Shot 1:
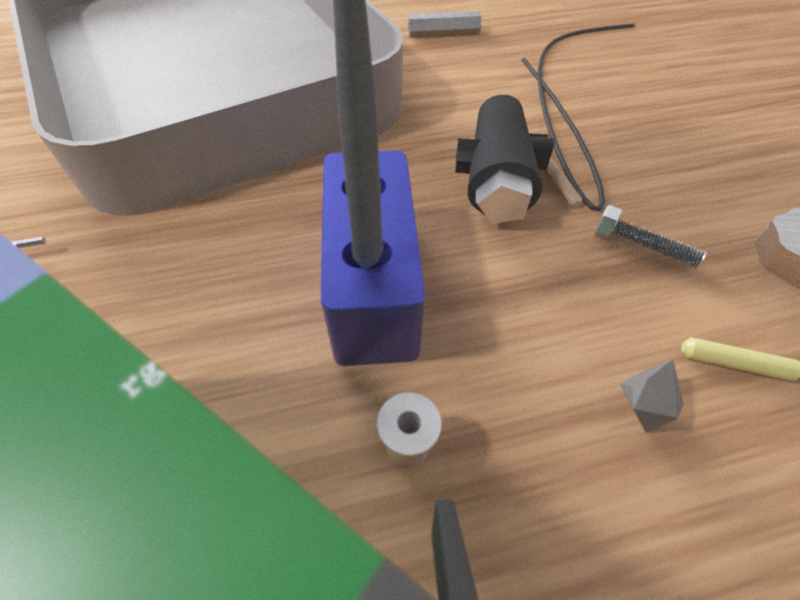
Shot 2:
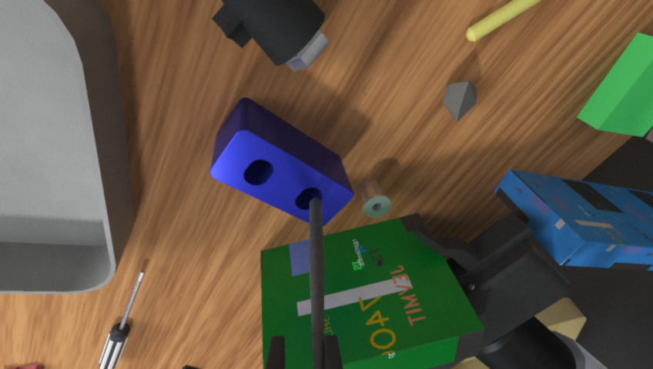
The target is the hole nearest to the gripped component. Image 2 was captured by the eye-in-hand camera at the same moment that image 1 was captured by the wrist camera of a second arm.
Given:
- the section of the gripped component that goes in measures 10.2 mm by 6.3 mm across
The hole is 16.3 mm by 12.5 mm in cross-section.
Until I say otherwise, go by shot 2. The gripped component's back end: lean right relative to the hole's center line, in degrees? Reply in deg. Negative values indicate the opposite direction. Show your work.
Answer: Leading end at [315, 202]
50 mm back along its center line: [316, 269]
If it were straight, that would be at [332, 276]
The difference has a component of 13.4 px left
At about 2.35 px/mm, that's 13.4 / 2.35 = 5.7 mm
Its back end leans asin(5.7 / 50) = 7° that way, so its leading end points right
Final answer: -7
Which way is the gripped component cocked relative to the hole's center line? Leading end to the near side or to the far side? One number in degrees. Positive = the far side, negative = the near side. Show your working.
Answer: Leading end at [315, 202]
50 mm back along its center line: [316, 269]
If it were straight, that would be at [332, 276]
The difference has a component of 8.6 px to the near side
At about 1.44 px/mm, that's 8.6 / 1.44 = 6.0 mm
Its back end leans asin(6.0 / 50) = 7° that way, so its leading end points to the far side
Final answer: 7
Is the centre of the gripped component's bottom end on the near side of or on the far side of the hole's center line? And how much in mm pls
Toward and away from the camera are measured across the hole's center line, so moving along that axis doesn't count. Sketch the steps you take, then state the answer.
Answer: Shot 2: leading end at [315, 202], hole at [308, 198]
Shot 1: leading end at [368, 262], hole at [367, 253]
Let g be the gap along the axis, d the offset away from shot 2's camera, and s the offset to the right in shot 2
s ≈ 3.3 mm
In shot 2 it looks 2.5 mm out along the axis: 0.65 g + 0.76 d - 0.01 s = 2.5
In shot 1 it looks -2.9 mm out along the axis: 0.65 g - 0.55 d - 0.53 s = -2.9
Solving: g = 0.6 mm, d = 2.8 mm
Final answer: far side, 2.8 mm
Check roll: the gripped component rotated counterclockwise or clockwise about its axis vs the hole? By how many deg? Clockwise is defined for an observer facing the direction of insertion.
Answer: counterclockwise, 37°
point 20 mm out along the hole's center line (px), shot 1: [363, 208]
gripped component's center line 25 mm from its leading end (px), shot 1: [363, 194]
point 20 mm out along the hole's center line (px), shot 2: [313, 224]
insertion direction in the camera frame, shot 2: [-0.16, -0.62, 0.77]
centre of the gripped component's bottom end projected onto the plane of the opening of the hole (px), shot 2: [315, 201]
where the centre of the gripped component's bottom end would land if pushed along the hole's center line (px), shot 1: [369, 263]
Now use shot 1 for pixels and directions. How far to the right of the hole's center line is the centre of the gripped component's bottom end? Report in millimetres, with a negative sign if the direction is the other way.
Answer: 0.4
